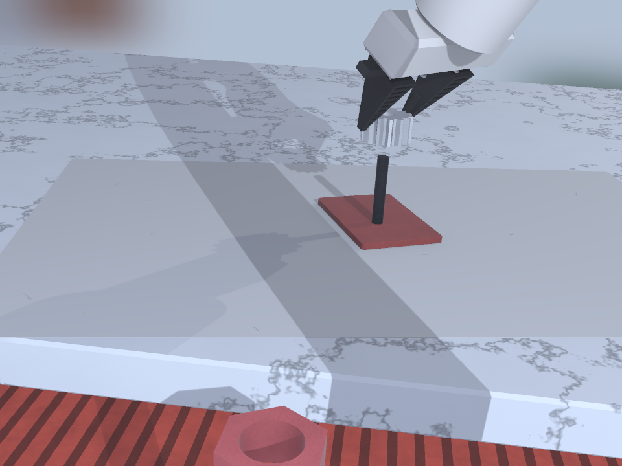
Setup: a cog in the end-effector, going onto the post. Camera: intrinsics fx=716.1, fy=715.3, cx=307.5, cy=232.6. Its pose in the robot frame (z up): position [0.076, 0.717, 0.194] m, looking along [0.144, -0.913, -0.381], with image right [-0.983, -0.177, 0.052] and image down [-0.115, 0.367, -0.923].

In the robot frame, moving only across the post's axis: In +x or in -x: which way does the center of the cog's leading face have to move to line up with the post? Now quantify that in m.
0.0000 m
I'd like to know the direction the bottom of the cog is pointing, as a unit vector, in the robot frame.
[0.00, 0.00, -1.00]
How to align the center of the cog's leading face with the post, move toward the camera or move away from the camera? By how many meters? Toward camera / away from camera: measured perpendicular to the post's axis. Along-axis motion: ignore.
Hard to tell from this view: probably between 0.0050 m toward and 0.0060 m away. I'd look again from closer, or from another side.
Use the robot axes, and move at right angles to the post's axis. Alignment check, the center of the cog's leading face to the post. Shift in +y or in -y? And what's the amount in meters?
Can't tell exactly from this view: somewhere between 0.0030 m -y and 0.0080 m +y. I'd look again from closer, or from another side.
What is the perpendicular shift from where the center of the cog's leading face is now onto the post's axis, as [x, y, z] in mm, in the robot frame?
[0.0, 0.0, 0.0]
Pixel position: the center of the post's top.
(383, 156)
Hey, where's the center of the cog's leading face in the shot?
(385, 139)
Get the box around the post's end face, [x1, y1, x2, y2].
[377, 155, 389, 158]
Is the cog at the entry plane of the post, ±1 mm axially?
No
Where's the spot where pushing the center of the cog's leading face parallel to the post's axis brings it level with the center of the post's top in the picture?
(383, 156)
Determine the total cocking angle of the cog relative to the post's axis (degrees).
0°
